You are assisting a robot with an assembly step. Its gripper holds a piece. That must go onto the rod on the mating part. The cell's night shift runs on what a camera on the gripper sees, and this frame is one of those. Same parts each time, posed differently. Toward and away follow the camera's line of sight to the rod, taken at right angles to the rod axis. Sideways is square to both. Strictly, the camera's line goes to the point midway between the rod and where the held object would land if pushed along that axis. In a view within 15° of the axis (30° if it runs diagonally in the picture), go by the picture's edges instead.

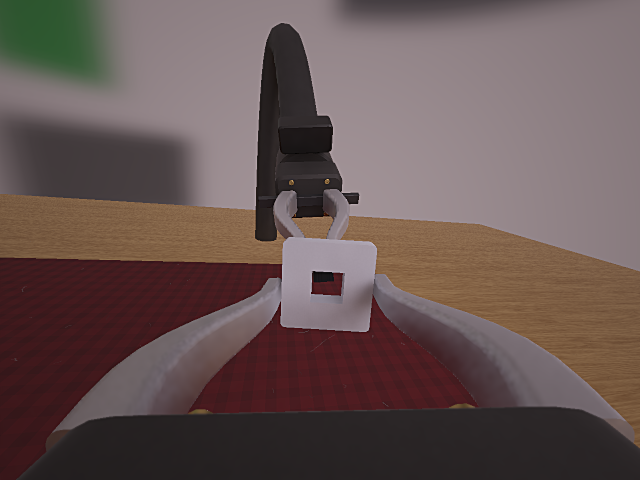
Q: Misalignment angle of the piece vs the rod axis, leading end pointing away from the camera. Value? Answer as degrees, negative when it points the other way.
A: -1
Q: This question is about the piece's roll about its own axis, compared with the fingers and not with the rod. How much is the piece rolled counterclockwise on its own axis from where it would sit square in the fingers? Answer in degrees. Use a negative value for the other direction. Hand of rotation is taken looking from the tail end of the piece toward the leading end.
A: -6
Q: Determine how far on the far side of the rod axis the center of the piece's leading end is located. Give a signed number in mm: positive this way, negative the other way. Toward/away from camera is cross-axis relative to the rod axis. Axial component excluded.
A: +1.7
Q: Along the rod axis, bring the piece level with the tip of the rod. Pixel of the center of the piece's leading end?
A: (324, 274)
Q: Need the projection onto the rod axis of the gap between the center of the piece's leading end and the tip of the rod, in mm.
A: 12.7 mm

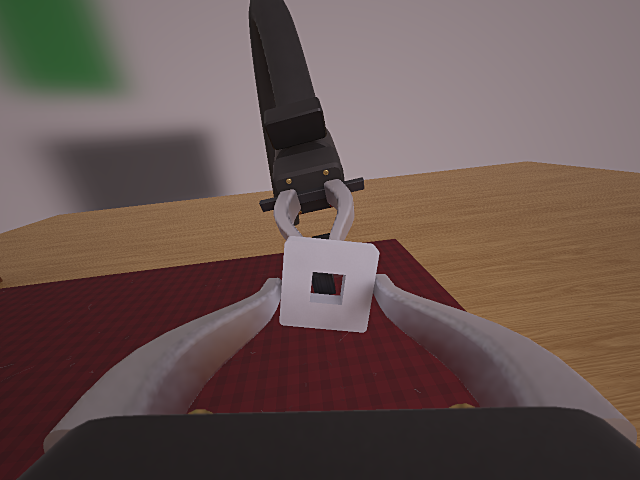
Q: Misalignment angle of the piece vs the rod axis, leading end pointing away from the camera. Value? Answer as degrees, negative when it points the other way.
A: 0
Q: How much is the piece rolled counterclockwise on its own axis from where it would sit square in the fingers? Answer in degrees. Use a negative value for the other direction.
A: -8
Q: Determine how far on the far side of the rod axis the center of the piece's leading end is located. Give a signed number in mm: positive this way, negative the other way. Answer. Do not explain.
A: -5.2
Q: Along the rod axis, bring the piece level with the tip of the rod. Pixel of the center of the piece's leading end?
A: (326, 277)
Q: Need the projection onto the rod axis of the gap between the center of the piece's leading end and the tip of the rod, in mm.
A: 4.5 mm

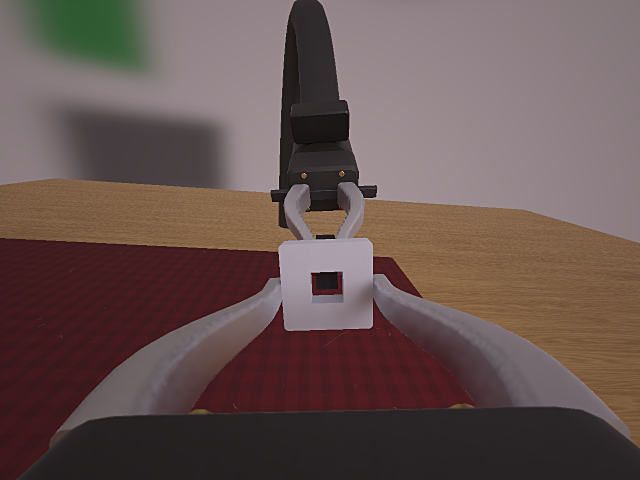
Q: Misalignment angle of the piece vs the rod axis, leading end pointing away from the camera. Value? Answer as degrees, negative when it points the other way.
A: 0
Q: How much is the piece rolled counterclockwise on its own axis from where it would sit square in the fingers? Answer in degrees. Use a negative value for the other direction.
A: 0
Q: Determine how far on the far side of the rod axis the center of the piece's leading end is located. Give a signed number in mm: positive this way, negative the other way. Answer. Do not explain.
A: 0.0
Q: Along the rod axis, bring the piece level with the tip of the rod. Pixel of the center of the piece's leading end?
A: (326, 278)
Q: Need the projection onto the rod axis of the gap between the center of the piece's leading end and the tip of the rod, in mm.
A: 2.8 mm

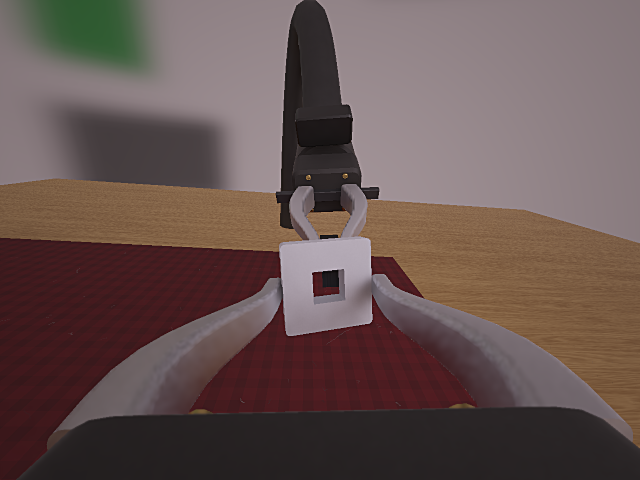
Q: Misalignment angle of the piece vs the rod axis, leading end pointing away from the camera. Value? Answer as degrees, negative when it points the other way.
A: +3
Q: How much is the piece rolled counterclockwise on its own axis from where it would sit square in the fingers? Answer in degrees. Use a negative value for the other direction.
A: 0
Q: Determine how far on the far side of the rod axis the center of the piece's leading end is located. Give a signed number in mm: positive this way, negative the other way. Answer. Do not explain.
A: -1.4
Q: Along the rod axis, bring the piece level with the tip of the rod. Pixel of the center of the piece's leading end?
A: (324, 275)
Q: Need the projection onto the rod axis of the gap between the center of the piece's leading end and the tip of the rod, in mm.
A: 9.4 mm
